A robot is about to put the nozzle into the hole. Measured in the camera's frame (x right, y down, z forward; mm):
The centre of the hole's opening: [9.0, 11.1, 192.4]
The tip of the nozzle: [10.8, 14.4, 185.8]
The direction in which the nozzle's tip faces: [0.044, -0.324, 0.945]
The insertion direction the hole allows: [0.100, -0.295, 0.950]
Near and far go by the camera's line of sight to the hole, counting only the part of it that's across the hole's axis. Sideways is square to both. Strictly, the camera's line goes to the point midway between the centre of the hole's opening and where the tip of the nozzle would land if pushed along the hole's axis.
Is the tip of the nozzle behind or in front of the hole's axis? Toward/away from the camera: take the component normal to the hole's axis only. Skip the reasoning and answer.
behind

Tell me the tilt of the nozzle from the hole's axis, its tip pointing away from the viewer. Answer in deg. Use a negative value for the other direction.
-1

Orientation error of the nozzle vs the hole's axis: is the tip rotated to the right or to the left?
left

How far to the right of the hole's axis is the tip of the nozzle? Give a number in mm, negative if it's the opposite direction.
3
